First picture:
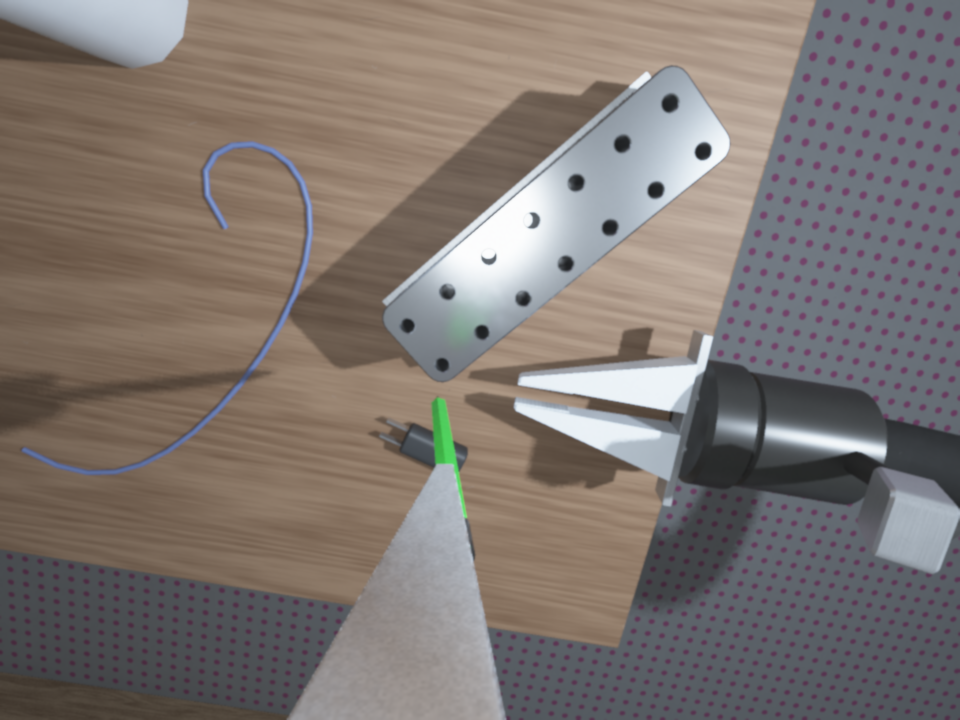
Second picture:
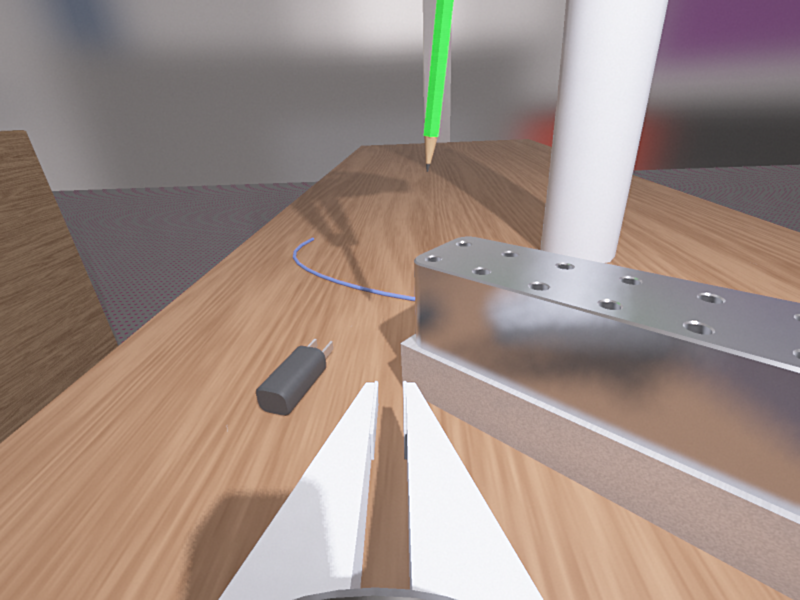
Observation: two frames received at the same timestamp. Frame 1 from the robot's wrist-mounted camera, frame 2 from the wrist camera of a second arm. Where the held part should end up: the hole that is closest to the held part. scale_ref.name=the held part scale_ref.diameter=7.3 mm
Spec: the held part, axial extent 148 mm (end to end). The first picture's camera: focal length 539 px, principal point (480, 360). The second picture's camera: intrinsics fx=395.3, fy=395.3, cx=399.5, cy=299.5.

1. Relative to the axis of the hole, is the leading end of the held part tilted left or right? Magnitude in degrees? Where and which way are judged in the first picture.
5° left

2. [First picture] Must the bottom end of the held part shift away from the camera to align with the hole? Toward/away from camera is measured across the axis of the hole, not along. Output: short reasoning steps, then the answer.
The first picture: leading end at (437, 396), hole at (442, 365)
The second picture: leading end at (427, 171), hole at (433, 258)
Let g be the gap along the axis, d the offset away from the first picture's camera, and s the offset to the right in the first picture
s ≈ 1.9 mm
In the first picture it looks 15.2 mm out along the axis: 0.28 g + 0.96 d - 0.01 s = 15.2
In the second picture it looks 41.3 mm out along the axis: 0.93 g + 0.01 d - 0.36 s = 41.3
Solving: g = 45.1 mm, d = 2.7 mm
Answer: no

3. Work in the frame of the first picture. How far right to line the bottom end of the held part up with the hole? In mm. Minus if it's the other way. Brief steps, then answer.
Leading end at (437, 396), hole at (442, 365)
Gap along the axis ≈ 44.8 mm
Pushed straight in, it lands at (444, 370)
Its miss has a component of 3.3 px right
Scale that way ≈ 1.78 px/mm
Offset = 3.3 / 1.78 = 1.9 mm
Answer: -1.9

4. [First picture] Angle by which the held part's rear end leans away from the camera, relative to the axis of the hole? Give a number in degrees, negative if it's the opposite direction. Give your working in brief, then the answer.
If it were straight, the held part would be seen about 20° from end-on
It's seen about 14° from end-on
Its rear end leans 20 - 14 = 6° toward the camera, so its leading end points away from the camera
Answer: -6

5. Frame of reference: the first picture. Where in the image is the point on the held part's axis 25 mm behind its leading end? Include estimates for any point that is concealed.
(439, 409)

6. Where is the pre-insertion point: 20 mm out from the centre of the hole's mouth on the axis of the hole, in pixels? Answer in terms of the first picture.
(439, 375)

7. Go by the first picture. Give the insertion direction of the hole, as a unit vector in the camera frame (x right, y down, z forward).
[0.01, -0.26, 0.97]

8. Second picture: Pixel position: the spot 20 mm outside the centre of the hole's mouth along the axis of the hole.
(433, 221)

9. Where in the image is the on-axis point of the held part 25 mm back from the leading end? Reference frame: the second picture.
(433, 114)

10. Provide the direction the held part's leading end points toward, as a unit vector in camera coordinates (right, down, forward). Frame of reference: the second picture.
[-0.07, 0.84, 0.53]

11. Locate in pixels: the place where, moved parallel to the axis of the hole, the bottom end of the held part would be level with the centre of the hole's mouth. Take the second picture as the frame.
(427, 259)

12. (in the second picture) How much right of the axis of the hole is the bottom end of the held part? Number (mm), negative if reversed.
-2.9

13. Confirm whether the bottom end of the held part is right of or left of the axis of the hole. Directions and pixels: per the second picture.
left
